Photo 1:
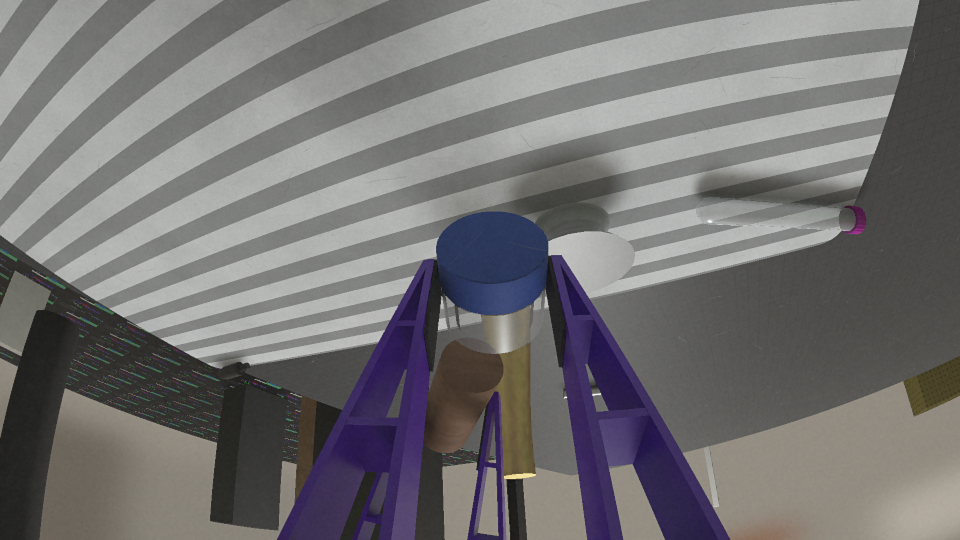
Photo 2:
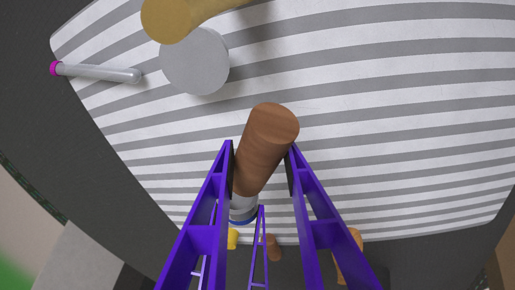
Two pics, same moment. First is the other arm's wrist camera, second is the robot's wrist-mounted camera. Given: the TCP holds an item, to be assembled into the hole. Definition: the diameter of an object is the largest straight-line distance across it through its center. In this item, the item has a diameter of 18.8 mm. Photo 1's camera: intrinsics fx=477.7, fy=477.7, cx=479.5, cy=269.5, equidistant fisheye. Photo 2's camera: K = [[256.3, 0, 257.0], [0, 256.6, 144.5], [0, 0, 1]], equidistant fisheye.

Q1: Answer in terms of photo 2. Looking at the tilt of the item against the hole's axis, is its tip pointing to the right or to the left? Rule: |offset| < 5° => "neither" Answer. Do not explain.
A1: Left
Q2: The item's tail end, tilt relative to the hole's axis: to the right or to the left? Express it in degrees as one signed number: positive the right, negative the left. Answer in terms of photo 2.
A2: 17
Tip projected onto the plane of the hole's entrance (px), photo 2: (248, 195)
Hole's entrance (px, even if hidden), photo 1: (494, 315)
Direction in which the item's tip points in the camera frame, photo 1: [0.24, -0.67, -0.70]
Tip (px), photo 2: (245, 179)
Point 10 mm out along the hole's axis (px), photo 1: (495, 340)
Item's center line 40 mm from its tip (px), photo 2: (269, 133)
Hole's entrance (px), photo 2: (236, 193)
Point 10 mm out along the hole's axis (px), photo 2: (234, 186)
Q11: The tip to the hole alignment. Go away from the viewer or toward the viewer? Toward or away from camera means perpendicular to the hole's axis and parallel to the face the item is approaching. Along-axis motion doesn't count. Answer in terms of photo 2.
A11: Away
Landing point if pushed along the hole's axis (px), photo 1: (467, 316)
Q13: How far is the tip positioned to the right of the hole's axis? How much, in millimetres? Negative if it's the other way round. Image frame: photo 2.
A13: 6
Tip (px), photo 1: (472, 364)
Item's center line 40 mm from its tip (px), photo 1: (446, 422)
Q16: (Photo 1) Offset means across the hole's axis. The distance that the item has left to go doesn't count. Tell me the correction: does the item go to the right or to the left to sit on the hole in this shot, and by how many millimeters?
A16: To the right, 7 millimeters
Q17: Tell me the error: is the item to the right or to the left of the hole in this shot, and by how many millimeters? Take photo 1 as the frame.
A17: To the left, 7 millimeters
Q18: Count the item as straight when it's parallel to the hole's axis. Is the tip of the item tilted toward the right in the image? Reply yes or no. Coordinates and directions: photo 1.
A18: yes
